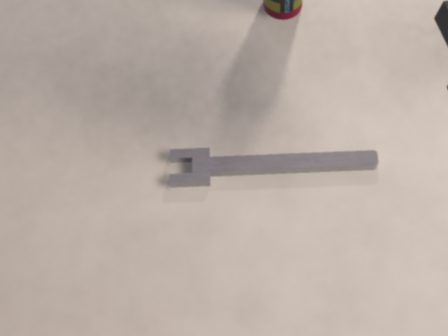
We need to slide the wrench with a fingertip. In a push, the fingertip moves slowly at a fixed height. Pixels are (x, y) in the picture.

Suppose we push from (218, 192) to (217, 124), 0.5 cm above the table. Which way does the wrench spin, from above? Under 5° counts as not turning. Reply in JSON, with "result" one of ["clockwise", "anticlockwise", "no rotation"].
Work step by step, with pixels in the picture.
In the picture, it goes mostly up.
The center of mass is at (264, 164).
The push's line passes left of the center of mass.
Pushing up, left of the center of mass, turns it clockwise.
Answer: {"result": "clockwise"}
